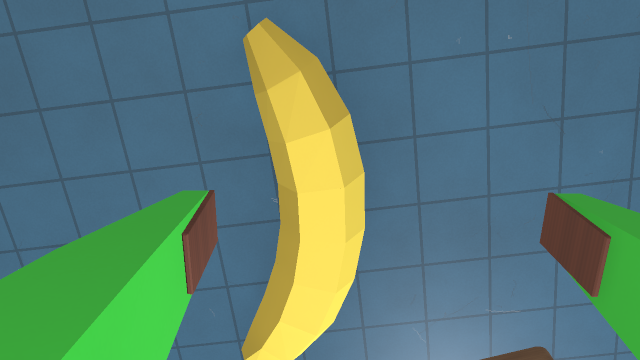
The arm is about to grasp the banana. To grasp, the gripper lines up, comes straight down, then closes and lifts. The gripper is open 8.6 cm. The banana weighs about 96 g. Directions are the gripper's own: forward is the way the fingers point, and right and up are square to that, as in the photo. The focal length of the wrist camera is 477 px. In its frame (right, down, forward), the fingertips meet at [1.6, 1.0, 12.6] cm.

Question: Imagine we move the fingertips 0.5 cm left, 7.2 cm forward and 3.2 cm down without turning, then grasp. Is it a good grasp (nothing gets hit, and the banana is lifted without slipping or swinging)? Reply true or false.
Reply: true
